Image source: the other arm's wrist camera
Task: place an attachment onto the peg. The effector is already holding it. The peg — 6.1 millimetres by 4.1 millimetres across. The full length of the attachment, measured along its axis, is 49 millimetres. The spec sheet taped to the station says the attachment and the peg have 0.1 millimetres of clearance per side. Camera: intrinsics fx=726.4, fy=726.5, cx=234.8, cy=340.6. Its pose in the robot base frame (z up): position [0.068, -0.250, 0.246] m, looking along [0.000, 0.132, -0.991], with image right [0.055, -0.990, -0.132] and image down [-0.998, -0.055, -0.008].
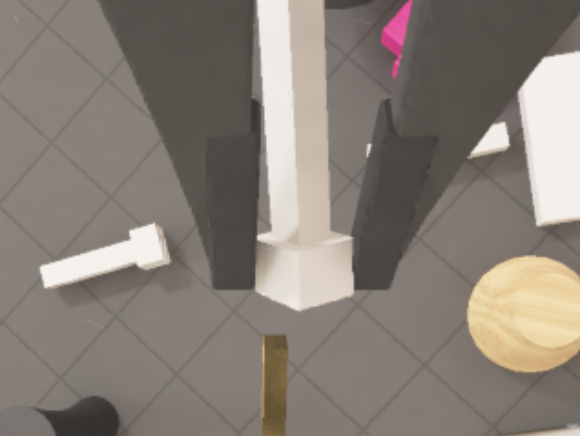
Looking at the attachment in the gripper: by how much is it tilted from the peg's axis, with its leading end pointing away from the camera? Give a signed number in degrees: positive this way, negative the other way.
1
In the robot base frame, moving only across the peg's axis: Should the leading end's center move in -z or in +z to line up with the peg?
+z
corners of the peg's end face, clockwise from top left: (263, 335), (285, 335), (288, 348), (264, 348)
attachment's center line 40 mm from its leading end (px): (292, 52)
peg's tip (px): (275, 341)
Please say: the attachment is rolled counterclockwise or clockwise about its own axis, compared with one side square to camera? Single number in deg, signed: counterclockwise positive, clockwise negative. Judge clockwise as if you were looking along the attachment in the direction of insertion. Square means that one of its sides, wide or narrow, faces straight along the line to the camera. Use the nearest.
35
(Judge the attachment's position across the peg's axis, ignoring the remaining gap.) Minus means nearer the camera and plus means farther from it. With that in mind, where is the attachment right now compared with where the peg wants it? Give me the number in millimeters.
+4 mm
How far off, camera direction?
4 mm too far from the camera.
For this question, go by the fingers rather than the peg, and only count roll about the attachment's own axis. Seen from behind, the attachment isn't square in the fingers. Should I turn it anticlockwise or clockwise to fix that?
clockwise
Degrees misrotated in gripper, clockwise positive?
-31°
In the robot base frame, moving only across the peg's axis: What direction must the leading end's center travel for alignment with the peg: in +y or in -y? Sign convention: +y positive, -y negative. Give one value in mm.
5
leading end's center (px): (303, 293)
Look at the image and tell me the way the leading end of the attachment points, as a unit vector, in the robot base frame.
[-0.91, -0.08, -0.40]
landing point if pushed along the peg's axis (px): (302, 334)
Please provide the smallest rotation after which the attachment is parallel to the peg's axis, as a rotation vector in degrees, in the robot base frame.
[2, 1, -4]
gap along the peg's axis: 8 mm
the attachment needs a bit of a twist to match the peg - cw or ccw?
cw
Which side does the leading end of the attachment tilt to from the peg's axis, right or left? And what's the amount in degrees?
right, 5°
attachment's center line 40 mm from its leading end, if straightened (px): (312, 52)
